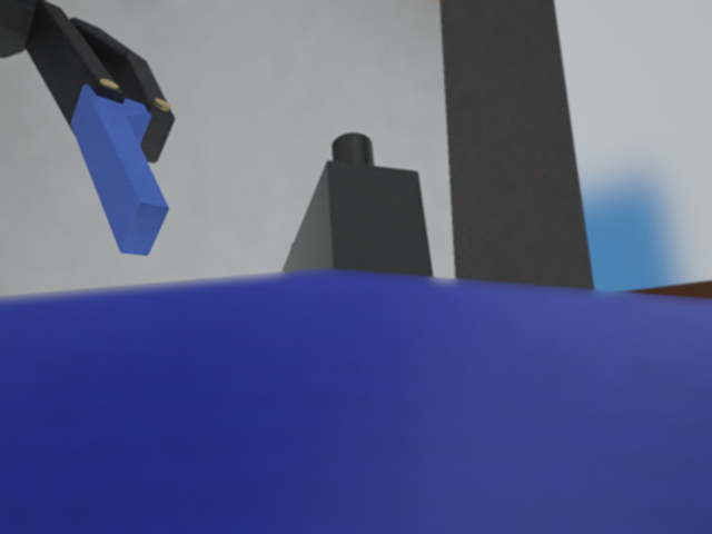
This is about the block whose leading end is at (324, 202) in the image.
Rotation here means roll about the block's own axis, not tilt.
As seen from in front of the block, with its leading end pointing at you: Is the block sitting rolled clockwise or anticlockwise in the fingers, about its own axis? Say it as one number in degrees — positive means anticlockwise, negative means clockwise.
+16.7
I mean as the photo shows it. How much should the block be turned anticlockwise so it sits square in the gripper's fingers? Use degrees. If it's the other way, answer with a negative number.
+16.7
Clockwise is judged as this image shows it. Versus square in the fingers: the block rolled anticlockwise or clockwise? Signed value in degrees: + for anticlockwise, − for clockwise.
-16.7
